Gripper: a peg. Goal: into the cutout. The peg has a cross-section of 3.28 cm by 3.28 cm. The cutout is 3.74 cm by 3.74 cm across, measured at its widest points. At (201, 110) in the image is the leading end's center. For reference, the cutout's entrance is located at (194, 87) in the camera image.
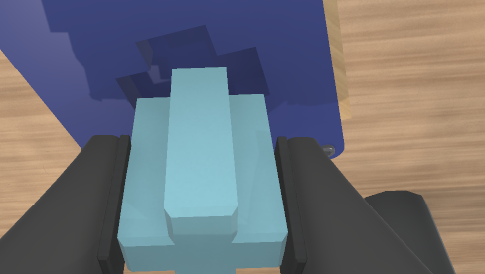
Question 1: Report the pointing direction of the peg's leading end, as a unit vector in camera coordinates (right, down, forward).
[-0.02, -0.66, 0.76]

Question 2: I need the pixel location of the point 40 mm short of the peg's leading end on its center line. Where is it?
(203, 254)

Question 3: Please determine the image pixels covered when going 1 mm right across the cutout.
3.8

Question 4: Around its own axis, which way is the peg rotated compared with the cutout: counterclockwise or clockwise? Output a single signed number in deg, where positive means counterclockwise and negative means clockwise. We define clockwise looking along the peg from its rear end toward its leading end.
-15

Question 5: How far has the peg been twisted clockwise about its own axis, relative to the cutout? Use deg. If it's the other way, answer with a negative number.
15

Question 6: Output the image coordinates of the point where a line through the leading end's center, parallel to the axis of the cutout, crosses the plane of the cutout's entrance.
(201, 104)

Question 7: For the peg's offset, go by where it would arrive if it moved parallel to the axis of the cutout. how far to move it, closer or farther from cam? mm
closer, 6.6 mm

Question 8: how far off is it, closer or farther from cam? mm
farther, 6.6 mm

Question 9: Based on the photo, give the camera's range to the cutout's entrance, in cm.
11.4 cm

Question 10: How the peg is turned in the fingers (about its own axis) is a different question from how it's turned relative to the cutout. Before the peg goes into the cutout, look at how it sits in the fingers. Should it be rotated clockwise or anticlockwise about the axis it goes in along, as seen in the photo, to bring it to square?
It should be rotated clockwise.

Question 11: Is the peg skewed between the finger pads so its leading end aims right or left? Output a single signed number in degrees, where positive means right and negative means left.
-1

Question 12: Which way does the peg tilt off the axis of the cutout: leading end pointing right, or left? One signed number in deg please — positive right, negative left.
-1
